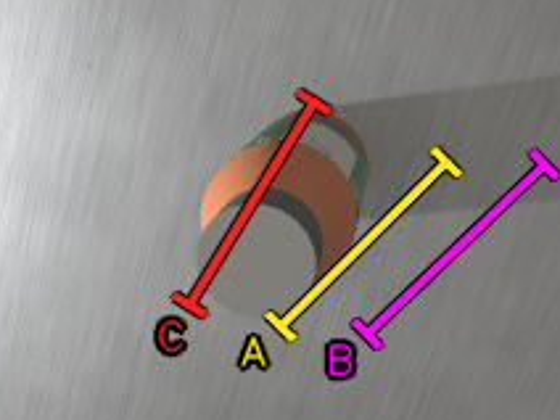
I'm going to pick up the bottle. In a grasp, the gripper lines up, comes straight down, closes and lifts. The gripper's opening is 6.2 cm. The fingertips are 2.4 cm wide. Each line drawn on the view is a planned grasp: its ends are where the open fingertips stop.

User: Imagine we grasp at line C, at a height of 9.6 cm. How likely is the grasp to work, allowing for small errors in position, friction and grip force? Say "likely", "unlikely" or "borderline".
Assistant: likely
